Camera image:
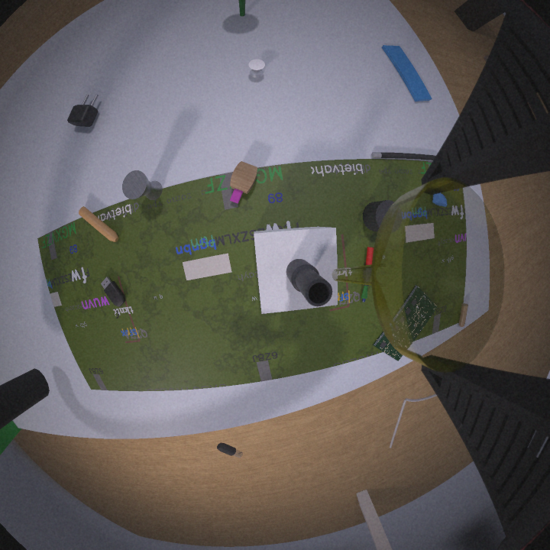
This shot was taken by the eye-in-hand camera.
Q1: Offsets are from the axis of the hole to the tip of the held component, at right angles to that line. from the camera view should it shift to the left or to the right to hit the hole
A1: to the left

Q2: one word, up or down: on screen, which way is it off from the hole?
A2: up

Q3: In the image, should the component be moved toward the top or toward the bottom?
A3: Bottom

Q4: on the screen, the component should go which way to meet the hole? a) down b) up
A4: a

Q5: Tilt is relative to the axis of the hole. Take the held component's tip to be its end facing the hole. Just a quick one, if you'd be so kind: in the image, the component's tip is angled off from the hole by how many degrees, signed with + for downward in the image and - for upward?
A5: +13°

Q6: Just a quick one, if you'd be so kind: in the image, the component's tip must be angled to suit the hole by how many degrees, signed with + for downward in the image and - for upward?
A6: -13°

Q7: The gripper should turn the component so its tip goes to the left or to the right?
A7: So the tip goes to the right.

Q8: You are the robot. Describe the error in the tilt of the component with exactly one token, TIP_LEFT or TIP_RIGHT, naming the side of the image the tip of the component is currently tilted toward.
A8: TIP_LEFT
